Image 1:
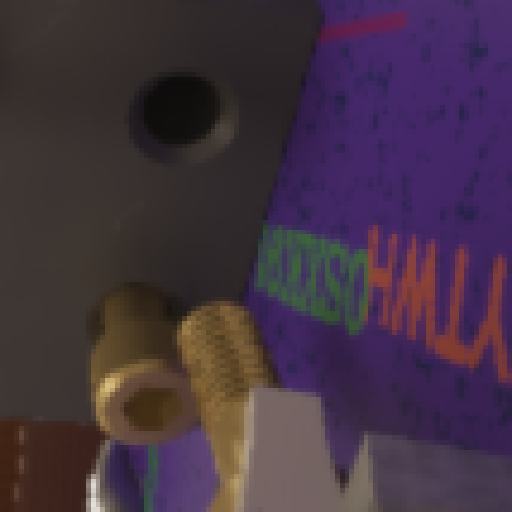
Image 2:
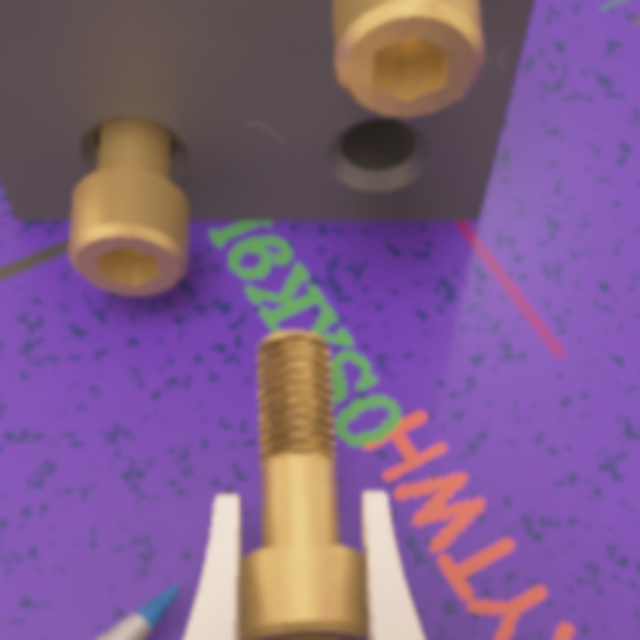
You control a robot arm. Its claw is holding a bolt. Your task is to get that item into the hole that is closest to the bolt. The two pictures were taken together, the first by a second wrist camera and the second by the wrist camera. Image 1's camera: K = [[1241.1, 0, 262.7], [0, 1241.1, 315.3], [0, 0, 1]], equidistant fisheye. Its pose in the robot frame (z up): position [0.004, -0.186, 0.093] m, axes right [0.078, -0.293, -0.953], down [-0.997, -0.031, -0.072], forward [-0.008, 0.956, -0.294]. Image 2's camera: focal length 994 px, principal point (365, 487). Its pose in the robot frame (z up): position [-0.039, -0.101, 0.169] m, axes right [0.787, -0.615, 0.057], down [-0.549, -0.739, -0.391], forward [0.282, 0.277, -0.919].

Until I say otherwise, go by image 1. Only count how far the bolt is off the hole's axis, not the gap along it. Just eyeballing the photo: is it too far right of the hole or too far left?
It's too far left.
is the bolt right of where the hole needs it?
no
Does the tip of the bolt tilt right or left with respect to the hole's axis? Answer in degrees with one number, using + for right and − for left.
-3
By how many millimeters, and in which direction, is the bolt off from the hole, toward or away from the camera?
12 mm away from the camera
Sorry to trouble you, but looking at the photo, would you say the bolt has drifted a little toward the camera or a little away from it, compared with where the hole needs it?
away
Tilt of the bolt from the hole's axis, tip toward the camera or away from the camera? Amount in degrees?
0°
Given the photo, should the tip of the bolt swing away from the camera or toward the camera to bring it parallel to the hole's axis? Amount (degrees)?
0°
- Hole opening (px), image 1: (183, 117)
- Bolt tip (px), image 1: (218, 333)
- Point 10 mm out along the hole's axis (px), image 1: (195, 155)
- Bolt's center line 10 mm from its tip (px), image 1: (237, 387)
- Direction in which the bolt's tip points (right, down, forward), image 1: [-0.24, -0.59, 0.77]
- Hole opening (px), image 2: (379, 156)
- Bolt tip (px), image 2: (293, 346)
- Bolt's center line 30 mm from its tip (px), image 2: (302, 564)
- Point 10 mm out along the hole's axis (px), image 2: (382, 213)
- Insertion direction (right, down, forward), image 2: [-0.04, -0.92, 0.39]
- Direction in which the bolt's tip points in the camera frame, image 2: [-0.06, -0.94, 0.35]
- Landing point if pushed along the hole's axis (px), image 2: (290, 167)
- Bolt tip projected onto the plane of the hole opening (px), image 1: (182, 199)
